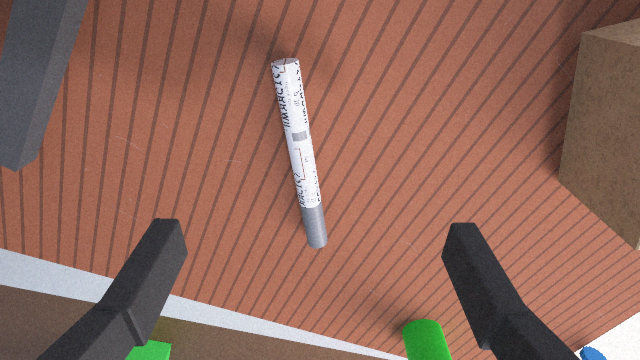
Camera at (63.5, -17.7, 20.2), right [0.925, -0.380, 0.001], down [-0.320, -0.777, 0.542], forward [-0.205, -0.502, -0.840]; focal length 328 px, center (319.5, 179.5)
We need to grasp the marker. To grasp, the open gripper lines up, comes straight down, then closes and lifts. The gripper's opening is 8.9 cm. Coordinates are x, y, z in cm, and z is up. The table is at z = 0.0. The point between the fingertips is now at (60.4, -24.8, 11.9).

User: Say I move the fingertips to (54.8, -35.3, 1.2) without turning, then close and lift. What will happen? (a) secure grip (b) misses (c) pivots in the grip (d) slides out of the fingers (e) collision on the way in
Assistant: b

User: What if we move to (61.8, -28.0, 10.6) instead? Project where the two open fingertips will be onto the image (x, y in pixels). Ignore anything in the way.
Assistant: (269, 257) and (483, 260)

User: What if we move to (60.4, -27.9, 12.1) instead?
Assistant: (230, 297) and (462, 300)
